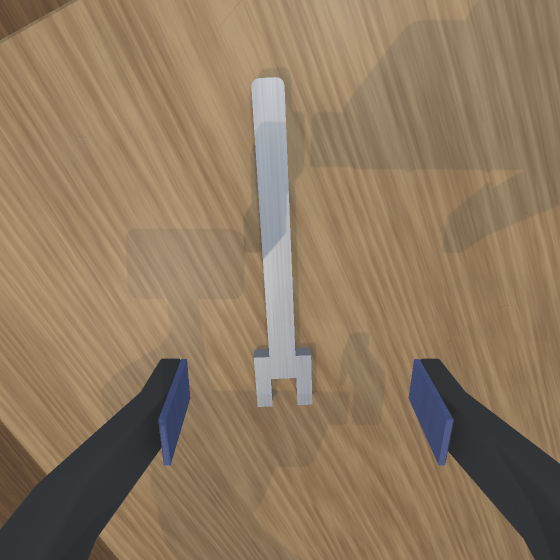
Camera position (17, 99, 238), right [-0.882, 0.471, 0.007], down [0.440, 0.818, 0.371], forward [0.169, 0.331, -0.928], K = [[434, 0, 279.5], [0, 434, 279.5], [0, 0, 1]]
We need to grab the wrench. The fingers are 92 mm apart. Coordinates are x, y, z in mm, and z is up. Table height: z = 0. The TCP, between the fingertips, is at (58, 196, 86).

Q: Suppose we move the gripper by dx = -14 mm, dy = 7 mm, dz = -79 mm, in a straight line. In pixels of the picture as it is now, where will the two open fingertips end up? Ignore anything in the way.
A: (241, 298) and (399, 298)

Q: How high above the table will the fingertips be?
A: 7 mm

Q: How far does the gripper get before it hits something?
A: All the way
